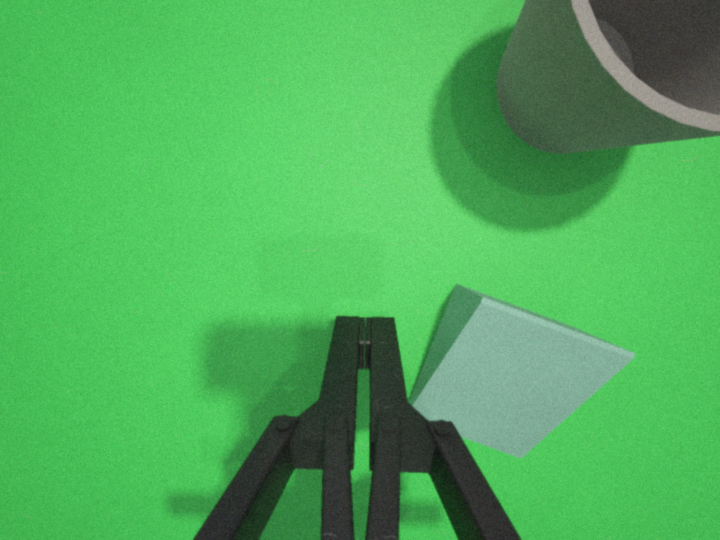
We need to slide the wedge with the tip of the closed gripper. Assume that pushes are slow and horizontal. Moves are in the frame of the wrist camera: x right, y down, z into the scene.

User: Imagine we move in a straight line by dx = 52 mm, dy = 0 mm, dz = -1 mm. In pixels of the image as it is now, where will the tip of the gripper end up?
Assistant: (491, 329)

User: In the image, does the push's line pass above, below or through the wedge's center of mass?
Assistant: Above it

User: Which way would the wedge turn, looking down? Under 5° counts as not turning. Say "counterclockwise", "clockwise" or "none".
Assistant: clockwise

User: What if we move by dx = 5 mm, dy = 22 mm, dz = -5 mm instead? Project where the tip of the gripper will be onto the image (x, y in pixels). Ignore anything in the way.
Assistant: (376, 387)
